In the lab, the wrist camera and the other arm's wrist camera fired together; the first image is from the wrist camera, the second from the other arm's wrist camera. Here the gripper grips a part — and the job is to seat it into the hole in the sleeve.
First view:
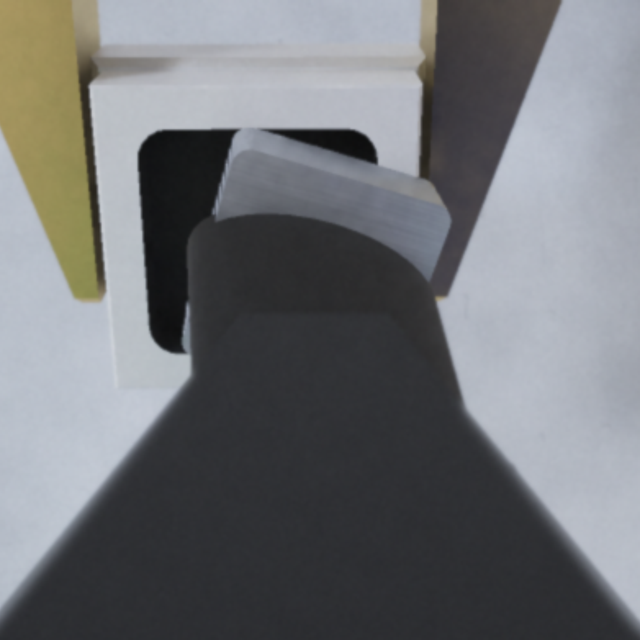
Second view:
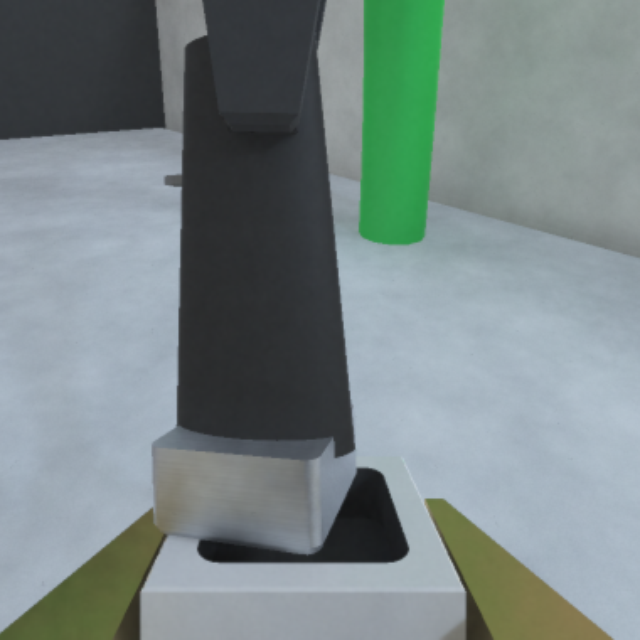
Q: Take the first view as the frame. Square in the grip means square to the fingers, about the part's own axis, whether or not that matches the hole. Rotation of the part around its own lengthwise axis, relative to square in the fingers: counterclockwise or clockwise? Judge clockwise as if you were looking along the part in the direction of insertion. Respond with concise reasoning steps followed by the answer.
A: Across its tip, its midline runs from (214, 223) to (400, 275)
Square in the fingers, that would run from (211, 251) to (405, 248)
So it's rolled about 17° clockwise
Answer: Clockwise

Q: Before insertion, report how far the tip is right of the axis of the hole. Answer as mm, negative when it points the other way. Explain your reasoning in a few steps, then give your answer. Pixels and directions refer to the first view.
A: Tip at (308, 249), hole at (259, 246)
Gap along the axis ≈ 0.6 mm
Pushed straight in, it lands at (308, 248)
Its miss has a component of 49.1 px right
Scale that way ≈ 8.14 px/mm
Offset = 49.1 / 8.14 = 6.0 mm
Answer: 6.0

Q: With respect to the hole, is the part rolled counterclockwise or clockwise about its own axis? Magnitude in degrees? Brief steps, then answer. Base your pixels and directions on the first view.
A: Across its tip, its midline runs from (214, 223) to (400, 275)
Matched to the hole, that would run from (211, 251) to (405, 248)
So it's rolled about 17° clockwise
Answer: Clockwise, 17°

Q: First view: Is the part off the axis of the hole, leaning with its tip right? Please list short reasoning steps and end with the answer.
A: Tip at (308, 249)
20 mm back along its center line: (317, 308)
If it were straight, that would be at (310, 306)
The difference has a component of 7.2 px right
At about 9.37 px/mm, that's 7.2 / 9.37 = 0.8 mm
Its tail end leans asin(0.8 / 20) = 2° that way, so its tip points left
Answer: No
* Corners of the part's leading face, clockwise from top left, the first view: (241, 127), (432, 184), (369, 360), (189, 312)
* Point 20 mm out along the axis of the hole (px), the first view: (254, 302)
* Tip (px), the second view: (264, 501)
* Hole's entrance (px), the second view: (303, 506)
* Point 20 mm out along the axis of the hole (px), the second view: (303, 377)
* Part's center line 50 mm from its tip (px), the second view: (253, 182)
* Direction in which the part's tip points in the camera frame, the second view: [0.04, 1.00, -0.03]
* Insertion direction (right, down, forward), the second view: [0.00, 1.00, -0.02]
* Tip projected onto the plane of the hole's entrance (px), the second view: (264, 505)

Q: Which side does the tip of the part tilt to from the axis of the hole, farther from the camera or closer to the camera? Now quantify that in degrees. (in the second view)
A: Closer, 1°

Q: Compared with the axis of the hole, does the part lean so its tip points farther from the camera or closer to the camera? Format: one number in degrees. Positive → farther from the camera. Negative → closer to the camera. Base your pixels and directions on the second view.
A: -1
